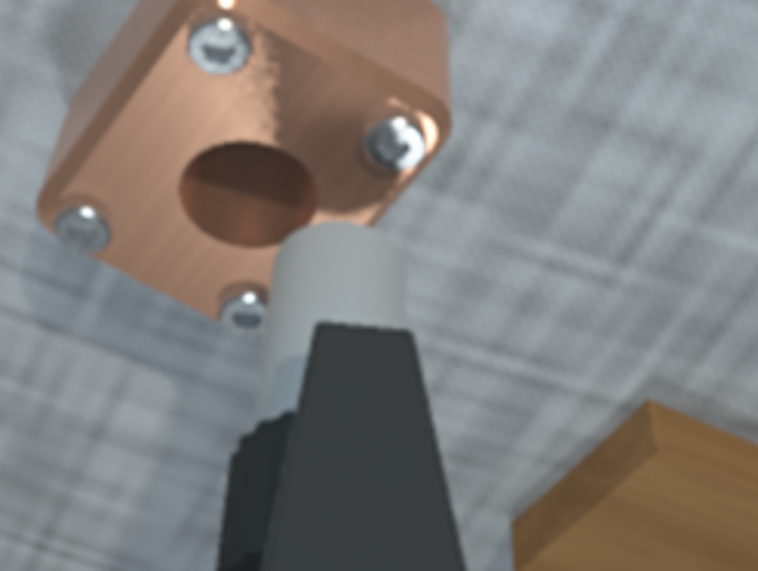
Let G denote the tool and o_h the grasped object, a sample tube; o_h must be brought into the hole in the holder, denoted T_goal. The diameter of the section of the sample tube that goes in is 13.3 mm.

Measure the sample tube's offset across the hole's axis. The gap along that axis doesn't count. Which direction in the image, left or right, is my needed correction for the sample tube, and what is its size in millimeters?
Left, 9.9 mm

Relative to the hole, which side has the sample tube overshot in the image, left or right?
Right
